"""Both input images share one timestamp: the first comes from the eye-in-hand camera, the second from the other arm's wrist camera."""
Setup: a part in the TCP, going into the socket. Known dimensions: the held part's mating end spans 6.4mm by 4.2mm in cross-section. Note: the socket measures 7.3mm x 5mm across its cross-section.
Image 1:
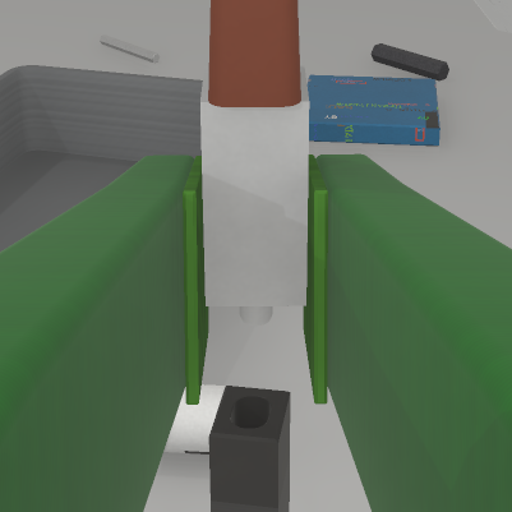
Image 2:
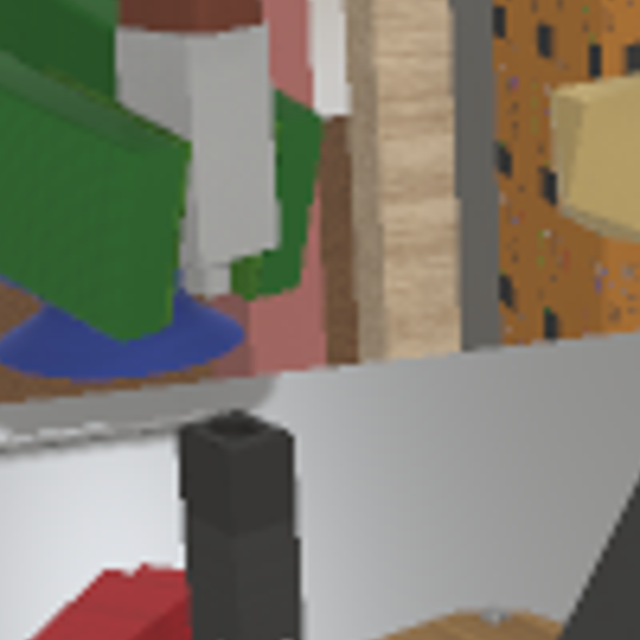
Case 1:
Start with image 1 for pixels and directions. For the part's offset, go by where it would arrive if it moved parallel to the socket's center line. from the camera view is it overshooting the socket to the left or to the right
to the right
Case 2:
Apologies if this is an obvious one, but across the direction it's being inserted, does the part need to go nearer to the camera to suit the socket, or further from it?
further
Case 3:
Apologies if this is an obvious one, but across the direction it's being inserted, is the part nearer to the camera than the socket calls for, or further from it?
nearer
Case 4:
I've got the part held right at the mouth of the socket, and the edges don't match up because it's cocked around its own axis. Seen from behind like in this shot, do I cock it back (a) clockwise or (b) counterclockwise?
a
